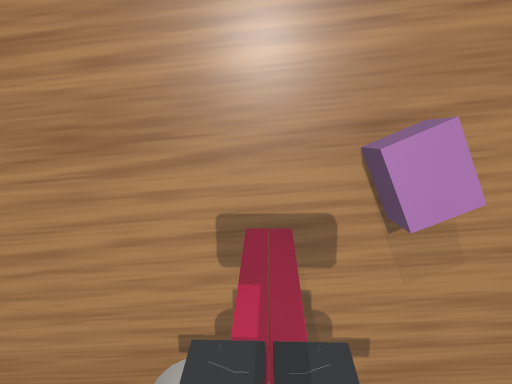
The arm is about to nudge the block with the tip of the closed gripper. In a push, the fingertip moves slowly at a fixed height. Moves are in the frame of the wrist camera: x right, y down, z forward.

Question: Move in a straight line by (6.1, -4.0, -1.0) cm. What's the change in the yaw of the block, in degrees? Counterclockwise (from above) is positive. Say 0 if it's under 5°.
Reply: -23

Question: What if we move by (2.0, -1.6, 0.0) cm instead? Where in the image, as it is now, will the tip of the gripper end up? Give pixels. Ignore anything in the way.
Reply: (308, 214)
